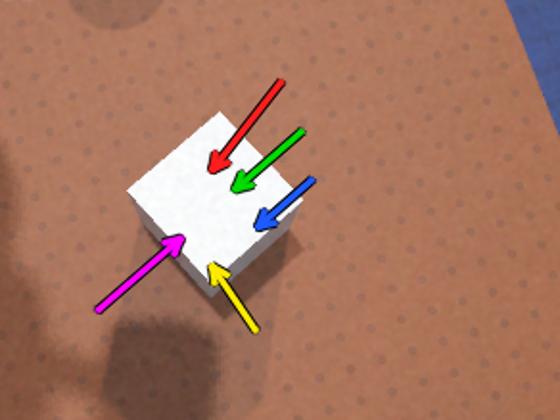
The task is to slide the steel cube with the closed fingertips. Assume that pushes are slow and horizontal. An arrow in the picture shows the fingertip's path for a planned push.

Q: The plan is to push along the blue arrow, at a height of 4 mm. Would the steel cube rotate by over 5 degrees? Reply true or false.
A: true
